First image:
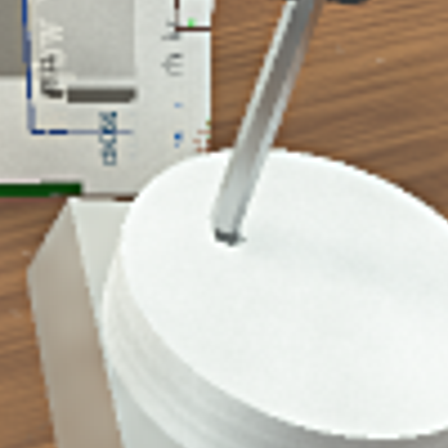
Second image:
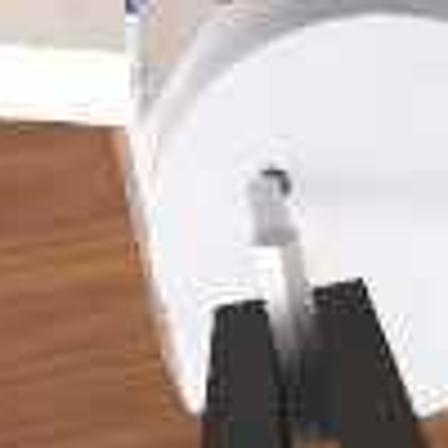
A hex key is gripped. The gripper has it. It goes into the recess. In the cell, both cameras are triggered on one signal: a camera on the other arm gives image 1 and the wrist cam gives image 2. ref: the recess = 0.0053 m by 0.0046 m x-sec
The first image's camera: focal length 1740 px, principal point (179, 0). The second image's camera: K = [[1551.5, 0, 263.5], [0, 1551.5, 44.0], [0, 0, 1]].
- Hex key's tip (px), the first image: (223, 224)
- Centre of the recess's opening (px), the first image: (228, 234)
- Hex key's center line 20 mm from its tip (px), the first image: (263, 117)
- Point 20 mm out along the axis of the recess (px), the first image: (265, 129)
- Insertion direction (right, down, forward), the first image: [-0.25, 0.81, 0.53]
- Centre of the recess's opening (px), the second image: (272, 184)
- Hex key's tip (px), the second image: (264, 189)
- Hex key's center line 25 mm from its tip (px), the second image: (283, 277)
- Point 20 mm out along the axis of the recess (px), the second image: (284, 254)
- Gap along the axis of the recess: 2 mm
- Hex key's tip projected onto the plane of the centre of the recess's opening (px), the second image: (263, 184)
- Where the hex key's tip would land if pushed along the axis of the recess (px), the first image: (220, 232)

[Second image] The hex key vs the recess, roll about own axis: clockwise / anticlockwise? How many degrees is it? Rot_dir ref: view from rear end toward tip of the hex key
Unclear from this view: somewhere between 6° clockwise and 25° anticlockwise. I'd look again from closer, or from another side.

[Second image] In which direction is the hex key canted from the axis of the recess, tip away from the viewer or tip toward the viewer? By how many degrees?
1° away

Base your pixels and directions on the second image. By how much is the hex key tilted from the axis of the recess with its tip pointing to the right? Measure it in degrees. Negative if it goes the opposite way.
-1

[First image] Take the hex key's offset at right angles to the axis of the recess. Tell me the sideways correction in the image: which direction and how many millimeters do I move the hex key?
Right, 1 mm

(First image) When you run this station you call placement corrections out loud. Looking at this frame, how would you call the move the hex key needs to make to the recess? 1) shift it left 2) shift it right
2
